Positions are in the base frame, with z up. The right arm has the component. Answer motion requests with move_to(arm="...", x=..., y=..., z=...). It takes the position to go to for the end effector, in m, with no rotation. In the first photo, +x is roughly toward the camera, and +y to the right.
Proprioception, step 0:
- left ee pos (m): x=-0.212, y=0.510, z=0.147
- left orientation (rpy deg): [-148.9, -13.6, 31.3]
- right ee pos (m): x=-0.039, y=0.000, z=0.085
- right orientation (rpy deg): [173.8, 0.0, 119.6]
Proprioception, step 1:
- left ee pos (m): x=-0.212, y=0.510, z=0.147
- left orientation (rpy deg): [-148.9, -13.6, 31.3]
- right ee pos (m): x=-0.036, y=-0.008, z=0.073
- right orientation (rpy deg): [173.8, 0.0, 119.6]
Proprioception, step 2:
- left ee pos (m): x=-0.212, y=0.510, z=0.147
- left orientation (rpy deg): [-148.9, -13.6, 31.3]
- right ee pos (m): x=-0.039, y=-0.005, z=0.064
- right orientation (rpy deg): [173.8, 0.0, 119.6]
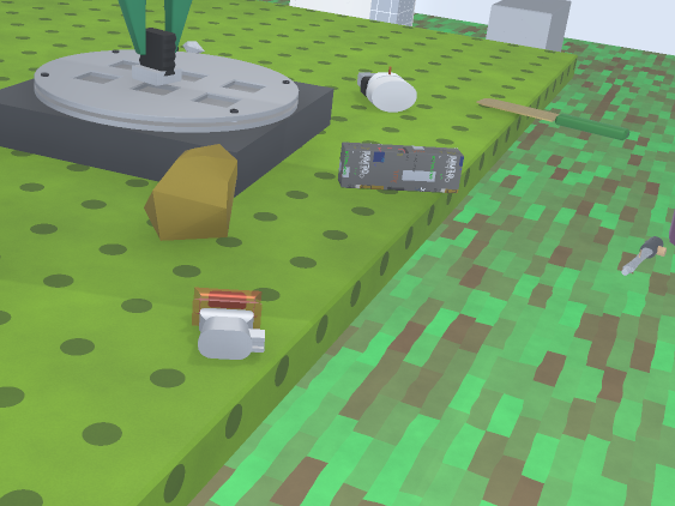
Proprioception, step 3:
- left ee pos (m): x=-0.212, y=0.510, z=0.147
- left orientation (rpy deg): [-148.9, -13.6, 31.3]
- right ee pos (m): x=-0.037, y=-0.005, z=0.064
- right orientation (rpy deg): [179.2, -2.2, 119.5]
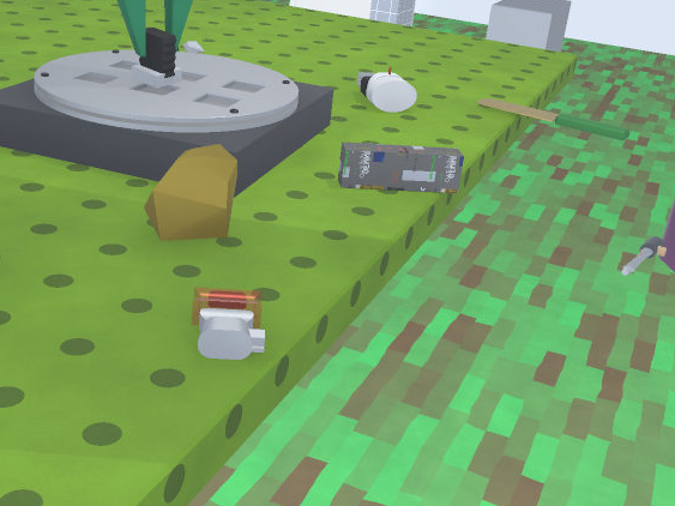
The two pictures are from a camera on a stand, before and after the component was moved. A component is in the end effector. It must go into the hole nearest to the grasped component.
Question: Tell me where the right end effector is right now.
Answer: x=-0.037, y=-0.005, z=0.064

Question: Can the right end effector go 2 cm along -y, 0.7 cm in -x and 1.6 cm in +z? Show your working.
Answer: Now at x=-0.037, y=-0.005, z=0.064
Move by x=-0.007, y=-0.020, z=0.016
x: -0.037 - 0.007 = -0.044
y: -0.005 - 0.020 = -0.025
z: 0.064 + 0.016 = 0.080
=> move_to(arm="right", x=-0.044, y=-0.025, z=0.080)
